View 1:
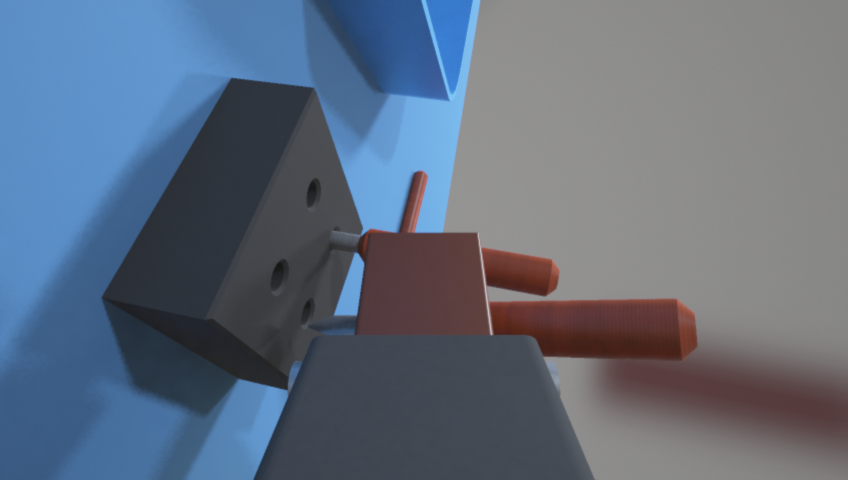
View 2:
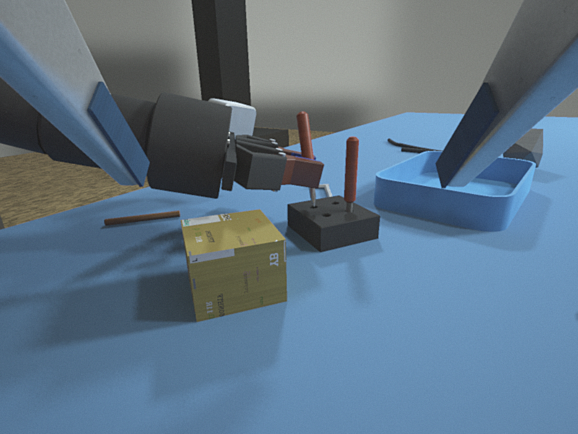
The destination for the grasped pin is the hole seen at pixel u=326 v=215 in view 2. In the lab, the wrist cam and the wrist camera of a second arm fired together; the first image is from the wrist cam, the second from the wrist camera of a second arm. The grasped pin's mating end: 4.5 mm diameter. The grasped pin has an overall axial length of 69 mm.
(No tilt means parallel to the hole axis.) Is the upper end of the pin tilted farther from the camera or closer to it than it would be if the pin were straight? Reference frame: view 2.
farther

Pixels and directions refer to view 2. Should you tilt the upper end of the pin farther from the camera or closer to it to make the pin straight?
closer

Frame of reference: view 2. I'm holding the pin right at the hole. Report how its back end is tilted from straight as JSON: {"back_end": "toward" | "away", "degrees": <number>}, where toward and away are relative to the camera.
{"back_end": "away", "degrees": 21}

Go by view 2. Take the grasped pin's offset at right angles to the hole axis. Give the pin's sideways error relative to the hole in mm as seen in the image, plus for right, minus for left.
-9 mm

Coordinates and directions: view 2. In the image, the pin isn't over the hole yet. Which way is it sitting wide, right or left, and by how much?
Left, 9 mm

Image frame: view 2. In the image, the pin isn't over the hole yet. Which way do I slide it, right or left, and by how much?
Right, 9 mm

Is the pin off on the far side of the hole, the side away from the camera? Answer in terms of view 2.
Yes

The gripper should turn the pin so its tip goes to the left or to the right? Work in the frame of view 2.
So the tip goes to the left.
